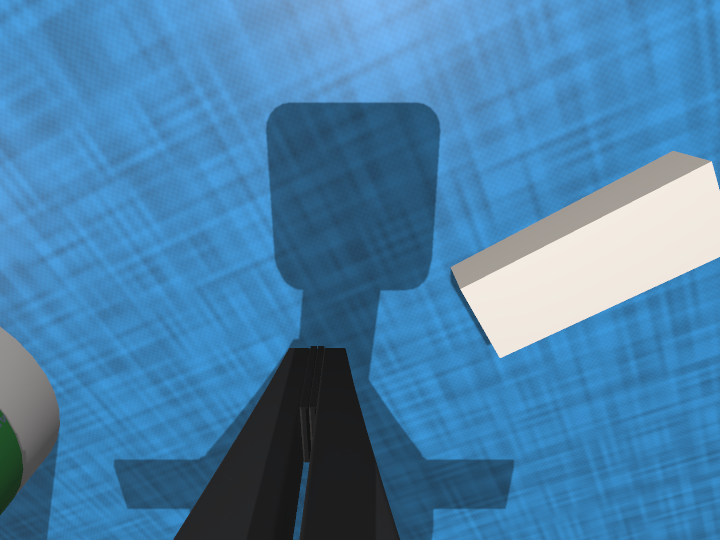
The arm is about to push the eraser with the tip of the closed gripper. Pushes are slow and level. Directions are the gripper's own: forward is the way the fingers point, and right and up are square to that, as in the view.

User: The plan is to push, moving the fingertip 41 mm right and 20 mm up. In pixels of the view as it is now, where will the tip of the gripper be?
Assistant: [501, 298]

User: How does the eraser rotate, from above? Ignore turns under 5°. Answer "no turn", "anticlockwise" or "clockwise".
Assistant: no turn

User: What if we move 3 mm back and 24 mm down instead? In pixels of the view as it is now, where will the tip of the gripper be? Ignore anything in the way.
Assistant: [321, 454]

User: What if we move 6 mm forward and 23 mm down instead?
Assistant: [323, 423]
